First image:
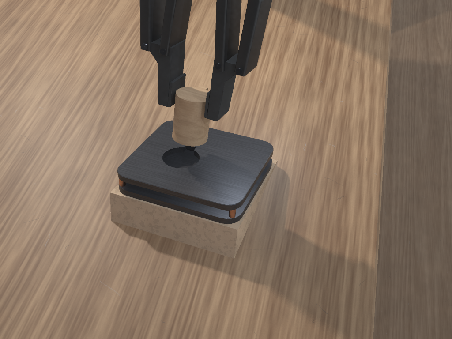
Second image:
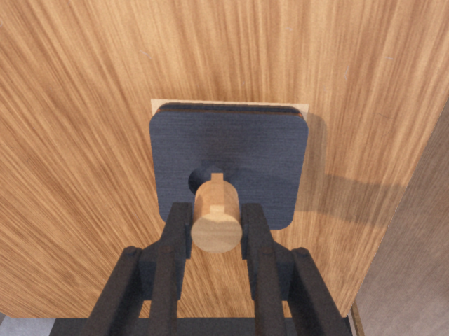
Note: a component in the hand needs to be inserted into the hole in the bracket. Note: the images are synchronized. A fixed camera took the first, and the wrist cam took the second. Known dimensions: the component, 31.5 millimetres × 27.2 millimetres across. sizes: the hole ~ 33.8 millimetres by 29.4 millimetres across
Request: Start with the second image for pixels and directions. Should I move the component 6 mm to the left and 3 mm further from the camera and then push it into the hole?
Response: Not yet. Tilt the component's tail end 3° to the left and 6° further from the camera, pivoting on its leading end. Then make that move, and push it straight in.
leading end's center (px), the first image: (189, 137)
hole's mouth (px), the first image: (181, 157)
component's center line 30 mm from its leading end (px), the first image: (193, 101)
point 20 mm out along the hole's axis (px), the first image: (180, 135)
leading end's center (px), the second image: (216, 198)
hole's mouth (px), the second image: (208, 183)
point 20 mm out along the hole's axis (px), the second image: (206, 201)
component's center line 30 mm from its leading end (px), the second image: (216, 226)
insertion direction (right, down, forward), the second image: [0.04, -0.52, 0.86]
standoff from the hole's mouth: 19 mm
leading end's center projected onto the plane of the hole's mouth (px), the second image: (218, 181)
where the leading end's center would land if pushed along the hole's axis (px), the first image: (189, 158)

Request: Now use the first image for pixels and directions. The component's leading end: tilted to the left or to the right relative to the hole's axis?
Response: left

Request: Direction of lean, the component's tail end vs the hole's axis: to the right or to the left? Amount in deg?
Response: right, 5°
